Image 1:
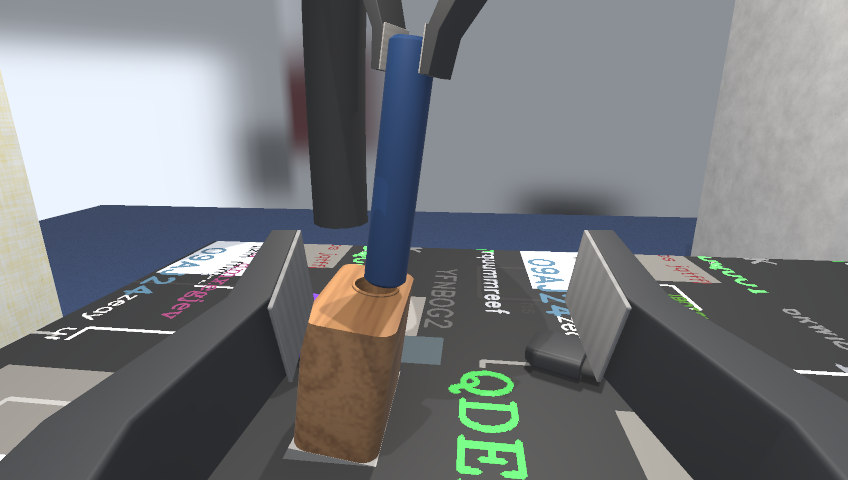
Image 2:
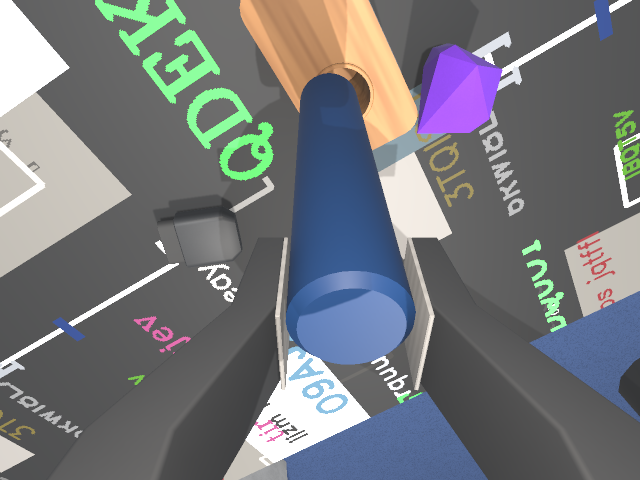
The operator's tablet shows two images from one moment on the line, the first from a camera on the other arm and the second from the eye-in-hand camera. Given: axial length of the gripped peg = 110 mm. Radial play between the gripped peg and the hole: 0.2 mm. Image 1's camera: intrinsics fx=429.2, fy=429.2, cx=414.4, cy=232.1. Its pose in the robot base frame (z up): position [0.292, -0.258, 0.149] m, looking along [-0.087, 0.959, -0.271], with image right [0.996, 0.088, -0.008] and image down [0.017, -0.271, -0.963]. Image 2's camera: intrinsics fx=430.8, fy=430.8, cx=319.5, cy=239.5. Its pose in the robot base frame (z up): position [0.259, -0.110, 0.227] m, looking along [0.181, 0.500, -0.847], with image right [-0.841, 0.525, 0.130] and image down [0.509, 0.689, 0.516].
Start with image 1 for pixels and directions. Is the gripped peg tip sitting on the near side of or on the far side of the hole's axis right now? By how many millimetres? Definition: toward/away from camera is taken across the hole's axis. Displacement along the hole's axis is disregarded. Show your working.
Image 1: tip at (384, 280), hole at (376, 284)
Image 2: tip at (328, 101), hole at (341, 97)
Let g be the gap along the axis, d the offset away from image 1's camera, and s the offset to the right in image 1
s ≈ 4.0 mm
In image 1 it looks 2.3 mm out along the axis: 0.91 g + 0.41 d = 2.3
In image 2 it looks 0.6 mm out along the axis: 0.3 g + 0.83 d + 0.46 s = 0.6
Solving: g = 3.8 mm, d = -2.9 mm
Answer: near side, 2.9 mm
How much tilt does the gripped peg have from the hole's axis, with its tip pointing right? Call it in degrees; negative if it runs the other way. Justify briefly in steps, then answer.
Tip at (384, 280)
50 mm back along its center line: (396, 180)
If it were straight, that would be at (398, 180)
The difference has a component of 1.4 px left
At about 2.19 px/mm, that's 1.4 / 2.19 = 0.6 mm
Its back end leans asin(0.6 / 50) = 1° that way, so its tip points right
Answer: 1
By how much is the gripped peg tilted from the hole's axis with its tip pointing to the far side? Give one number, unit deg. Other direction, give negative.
-1
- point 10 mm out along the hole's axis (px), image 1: (378, 266)
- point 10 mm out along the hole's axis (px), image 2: (343, 106)
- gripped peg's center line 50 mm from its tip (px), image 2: (334, 161)
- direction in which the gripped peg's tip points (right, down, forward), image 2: [-0.02, -0.58, 0.81]
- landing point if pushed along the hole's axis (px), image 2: (328, 97)
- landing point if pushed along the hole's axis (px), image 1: (383, 288)
